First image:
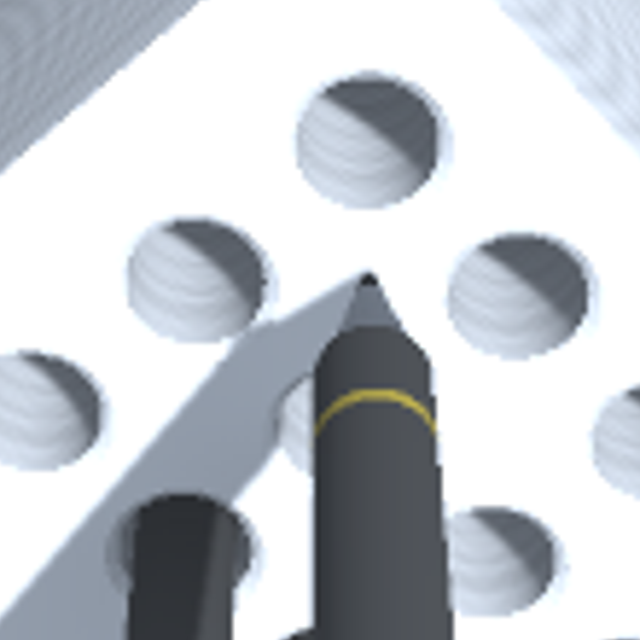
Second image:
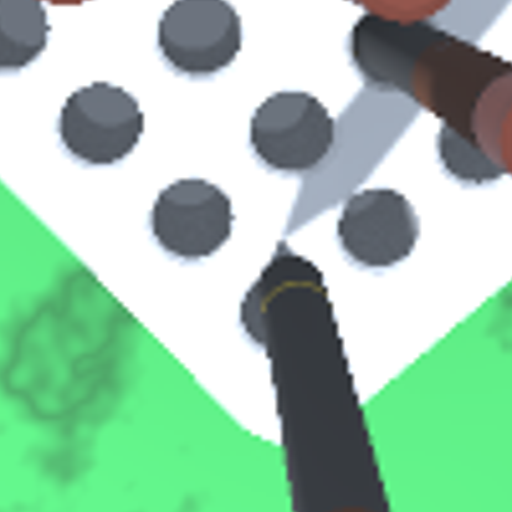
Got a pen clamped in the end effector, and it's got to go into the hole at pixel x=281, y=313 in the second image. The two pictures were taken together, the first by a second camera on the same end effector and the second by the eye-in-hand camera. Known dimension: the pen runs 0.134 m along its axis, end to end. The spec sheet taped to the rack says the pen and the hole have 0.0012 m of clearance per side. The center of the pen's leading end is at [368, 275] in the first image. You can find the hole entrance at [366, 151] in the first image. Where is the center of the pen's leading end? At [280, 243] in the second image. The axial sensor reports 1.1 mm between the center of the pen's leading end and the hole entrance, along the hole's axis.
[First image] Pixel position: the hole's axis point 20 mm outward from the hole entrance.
[371, 286]
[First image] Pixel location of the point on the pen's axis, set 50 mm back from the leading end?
[381, 613]
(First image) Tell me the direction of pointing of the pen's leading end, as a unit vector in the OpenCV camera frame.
[0.03, -0.48, 0.88]
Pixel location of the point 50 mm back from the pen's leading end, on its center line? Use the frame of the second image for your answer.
[313, 386]
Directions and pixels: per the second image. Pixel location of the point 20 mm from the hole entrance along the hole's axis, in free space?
[292, 352]
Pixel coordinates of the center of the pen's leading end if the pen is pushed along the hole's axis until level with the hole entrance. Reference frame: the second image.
[280, 242]
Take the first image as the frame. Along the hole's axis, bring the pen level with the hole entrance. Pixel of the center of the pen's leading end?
[368, 268]
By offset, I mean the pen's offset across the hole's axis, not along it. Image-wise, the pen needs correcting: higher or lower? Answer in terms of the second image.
Lower
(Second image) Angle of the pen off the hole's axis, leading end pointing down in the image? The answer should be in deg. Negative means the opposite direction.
-6
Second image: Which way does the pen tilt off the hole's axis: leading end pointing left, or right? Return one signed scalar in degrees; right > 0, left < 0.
0
